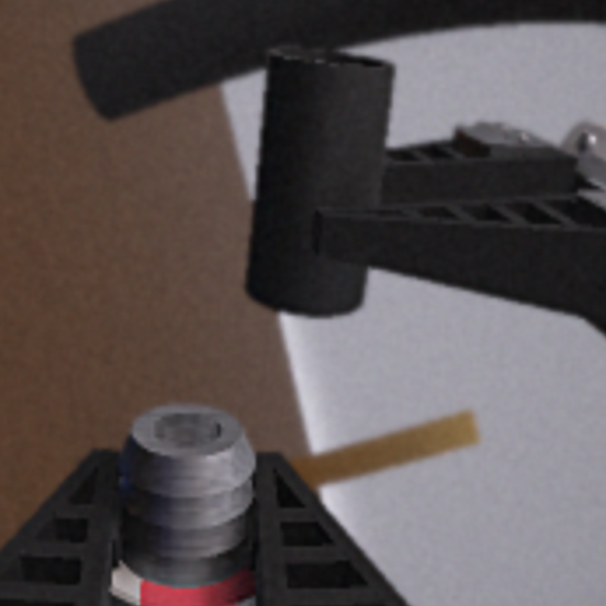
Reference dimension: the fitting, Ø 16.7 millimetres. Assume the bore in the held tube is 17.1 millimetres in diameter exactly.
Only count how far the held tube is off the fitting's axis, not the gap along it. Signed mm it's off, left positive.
-15.2 mm
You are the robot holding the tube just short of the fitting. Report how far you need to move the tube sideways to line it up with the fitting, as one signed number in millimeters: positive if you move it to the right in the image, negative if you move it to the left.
-15.2 mm
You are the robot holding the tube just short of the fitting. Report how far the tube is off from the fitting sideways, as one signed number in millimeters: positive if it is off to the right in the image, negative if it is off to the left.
+15.2 mm
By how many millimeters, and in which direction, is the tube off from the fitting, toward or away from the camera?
44.8 mm away from the camera
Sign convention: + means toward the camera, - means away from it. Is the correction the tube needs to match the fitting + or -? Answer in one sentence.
The correction is +.
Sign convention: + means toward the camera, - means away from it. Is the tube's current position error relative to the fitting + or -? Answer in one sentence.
The error is -.
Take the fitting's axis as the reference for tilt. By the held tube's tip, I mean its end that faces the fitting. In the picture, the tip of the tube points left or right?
left
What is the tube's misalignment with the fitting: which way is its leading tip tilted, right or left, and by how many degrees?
Left, 4 degrees
